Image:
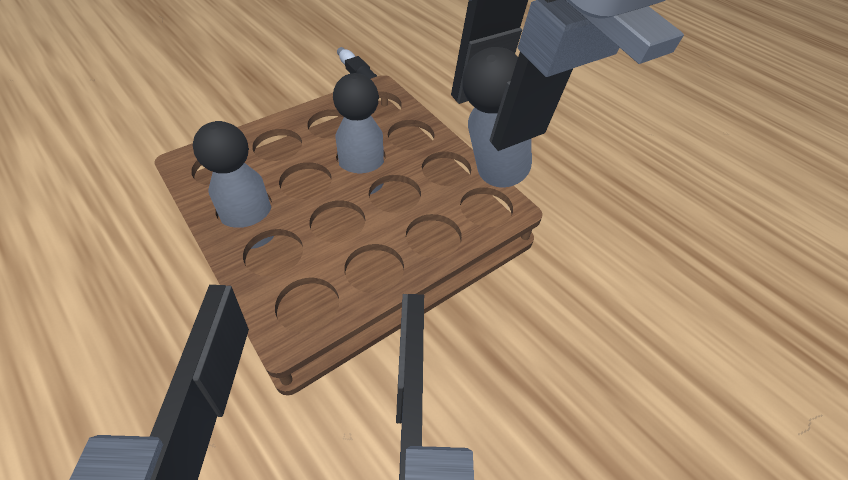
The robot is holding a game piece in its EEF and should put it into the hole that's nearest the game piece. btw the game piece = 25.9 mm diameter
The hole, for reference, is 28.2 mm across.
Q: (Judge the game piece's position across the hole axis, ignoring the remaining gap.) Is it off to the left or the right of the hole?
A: right

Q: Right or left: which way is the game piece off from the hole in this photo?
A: It's off to the right.

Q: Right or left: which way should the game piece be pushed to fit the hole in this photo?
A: It should be pushed to the left.

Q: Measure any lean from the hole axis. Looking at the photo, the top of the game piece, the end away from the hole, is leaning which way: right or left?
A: left

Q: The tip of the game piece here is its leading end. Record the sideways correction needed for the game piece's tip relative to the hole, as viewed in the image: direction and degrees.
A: Left, 10°

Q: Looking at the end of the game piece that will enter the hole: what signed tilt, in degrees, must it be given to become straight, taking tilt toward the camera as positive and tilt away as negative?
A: 19°

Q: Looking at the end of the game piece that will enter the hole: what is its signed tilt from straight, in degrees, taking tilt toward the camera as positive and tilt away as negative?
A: -19°

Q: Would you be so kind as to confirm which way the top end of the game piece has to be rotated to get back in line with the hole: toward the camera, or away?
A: Away
